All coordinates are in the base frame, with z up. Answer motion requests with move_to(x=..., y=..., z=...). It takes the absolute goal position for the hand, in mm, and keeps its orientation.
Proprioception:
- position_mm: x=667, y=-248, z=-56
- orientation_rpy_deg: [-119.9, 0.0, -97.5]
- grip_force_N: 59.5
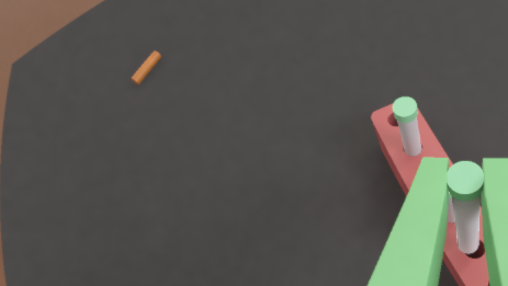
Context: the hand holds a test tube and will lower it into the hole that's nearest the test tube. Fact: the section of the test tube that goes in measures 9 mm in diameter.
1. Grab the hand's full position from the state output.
x=667, y=-248, z=-56
